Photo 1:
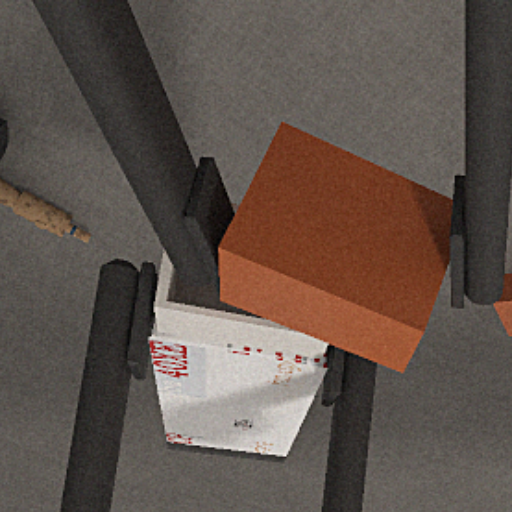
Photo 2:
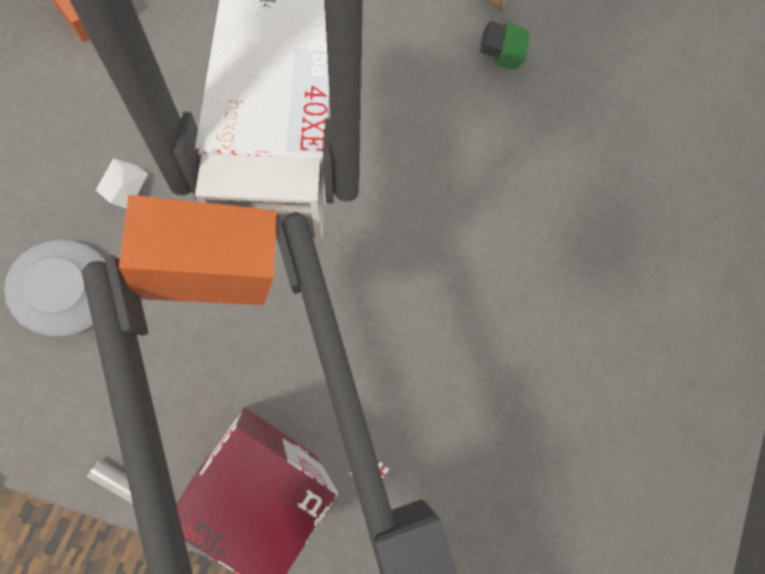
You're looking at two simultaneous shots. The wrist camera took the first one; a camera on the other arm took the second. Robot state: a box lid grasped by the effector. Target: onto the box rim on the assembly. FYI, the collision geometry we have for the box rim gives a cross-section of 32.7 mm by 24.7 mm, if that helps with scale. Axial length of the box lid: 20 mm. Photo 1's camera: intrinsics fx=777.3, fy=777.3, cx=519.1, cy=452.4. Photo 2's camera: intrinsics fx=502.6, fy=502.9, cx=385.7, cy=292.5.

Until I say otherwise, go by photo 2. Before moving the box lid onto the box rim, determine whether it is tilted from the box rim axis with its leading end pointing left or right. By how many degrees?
left, 4°
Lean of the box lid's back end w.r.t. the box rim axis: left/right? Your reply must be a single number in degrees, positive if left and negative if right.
-4
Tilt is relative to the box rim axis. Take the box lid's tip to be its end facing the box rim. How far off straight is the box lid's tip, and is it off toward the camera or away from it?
3°, toward the camera
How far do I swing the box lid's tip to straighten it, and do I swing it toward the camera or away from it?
3°, away from the camera
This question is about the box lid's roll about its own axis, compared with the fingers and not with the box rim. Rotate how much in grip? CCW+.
+13°
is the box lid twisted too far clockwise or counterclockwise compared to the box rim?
clockwise
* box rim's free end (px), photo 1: (253, 265)
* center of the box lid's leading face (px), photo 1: (339, 278)
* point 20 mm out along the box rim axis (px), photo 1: (260, 215)
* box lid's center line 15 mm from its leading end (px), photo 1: (348, 239)
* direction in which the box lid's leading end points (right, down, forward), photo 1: [-0.33, 0.28, 0.90]
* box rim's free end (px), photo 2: (264, 219)
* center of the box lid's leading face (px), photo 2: (206, 224)
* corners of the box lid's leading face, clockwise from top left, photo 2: (128, 194), (276, 209), (266, 247), (142, 237)
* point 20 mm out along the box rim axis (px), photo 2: (257, 283)
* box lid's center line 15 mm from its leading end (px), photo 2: (202, 273)
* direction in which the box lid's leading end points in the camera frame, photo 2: [-0.03, -0.96, 0.28]
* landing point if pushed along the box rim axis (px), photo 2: (207, 217)
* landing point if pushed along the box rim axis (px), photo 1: (337, 283)
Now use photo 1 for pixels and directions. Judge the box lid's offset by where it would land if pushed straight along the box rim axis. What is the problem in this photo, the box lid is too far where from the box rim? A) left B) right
B
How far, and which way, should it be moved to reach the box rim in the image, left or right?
16.4 mm left
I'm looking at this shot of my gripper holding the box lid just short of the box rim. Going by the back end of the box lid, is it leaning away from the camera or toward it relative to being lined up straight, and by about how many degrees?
Away from the camera, 4°
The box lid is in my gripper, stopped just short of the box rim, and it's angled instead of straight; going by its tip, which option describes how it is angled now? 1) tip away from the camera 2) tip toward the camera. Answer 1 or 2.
2
